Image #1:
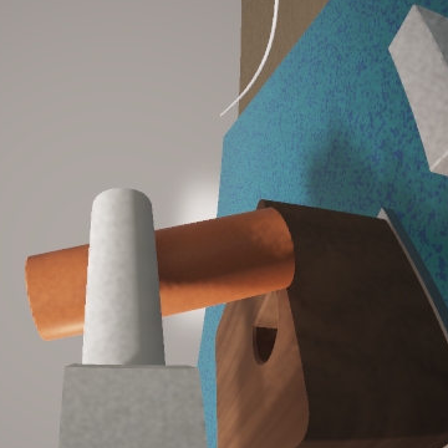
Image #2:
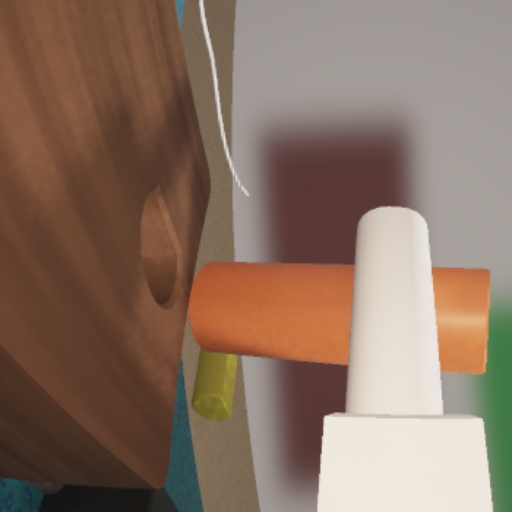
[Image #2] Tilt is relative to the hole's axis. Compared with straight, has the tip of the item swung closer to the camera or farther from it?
farther

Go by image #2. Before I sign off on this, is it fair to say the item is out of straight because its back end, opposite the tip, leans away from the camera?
No

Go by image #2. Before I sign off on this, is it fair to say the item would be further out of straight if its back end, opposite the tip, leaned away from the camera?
No

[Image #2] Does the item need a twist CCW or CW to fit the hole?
It needs a 4° twist CCW.

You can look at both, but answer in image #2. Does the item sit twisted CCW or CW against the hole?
It sits twisted 4° CW.

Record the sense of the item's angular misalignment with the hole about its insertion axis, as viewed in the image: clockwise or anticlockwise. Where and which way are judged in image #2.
clockwise

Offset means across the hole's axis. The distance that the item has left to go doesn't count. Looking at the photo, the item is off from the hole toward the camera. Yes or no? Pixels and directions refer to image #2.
No

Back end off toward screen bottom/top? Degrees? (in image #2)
Toward screen bottom, 5°

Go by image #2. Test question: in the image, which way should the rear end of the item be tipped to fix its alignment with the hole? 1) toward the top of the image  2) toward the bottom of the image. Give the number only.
1

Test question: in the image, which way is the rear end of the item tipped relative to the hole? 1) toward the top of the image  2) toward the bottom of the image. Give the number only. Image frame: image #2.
2

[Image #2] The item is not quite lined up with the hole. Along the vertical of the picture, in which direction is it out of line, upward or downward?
Downward

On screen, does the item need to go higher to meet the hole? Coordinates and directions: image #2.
Yes
